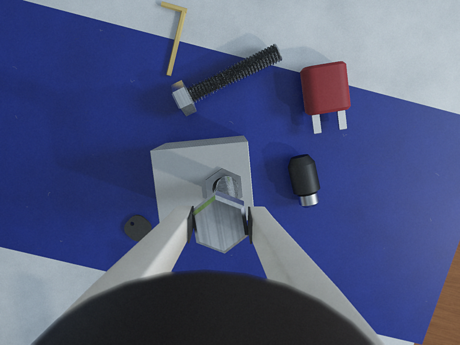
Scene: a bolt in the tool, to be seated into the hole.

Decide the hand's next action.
Swing the bolt's tail end 2° right, pivoting on its tip. Move the bolt 2.3 mm left and 1.8 mm down in the image. Then push it straight in.
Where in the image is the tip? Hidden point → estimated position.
(227,186)
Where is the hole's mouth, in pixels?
(224,188)
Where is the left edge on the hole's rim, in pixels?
(212,188)
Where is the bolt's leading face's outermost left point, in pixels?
(217,186)
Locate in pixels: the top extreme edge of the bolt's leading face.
(227,176)
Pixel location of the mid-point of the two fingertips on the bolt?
(220,217)
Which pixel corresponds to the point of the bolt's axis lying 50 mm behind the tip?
(224,203)
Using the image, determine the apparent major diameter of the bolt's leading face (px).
20 px
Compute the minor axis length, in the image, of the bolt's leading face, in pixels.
20 px
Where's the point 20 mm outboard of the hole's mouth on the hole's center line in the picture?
(223,194)
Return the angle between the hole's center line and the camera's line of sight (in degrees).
12°
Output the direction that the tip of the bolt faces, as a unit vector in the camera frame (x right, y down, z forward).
[0.03, -0.15, 0.99]
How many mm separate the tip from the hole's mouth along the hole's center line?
Hard to tell from nearly end-on: probably 0 to 25 mm. A look from the side would help.
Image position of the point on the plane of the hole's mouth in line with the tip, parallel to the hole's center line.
(227,186)
